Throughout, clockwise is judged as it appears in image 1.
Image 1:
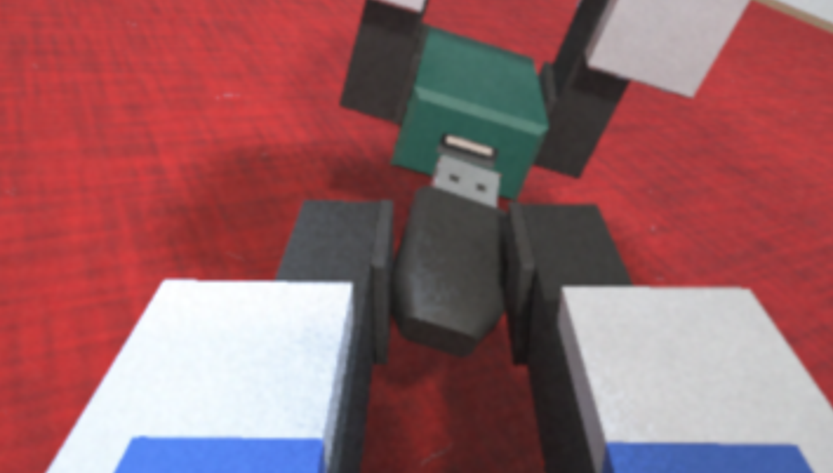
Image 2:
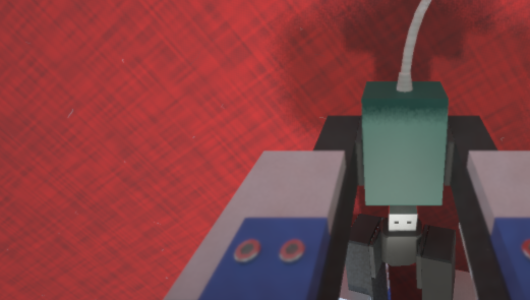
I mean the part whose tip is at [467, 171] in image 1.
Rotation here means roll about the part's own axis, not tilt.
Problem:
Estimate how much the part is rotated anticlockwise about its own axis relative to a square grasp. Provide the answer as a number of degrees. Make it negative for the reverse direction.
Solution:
-17
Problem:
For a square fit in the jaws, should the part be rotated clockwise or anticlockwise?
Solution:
anticlockwise
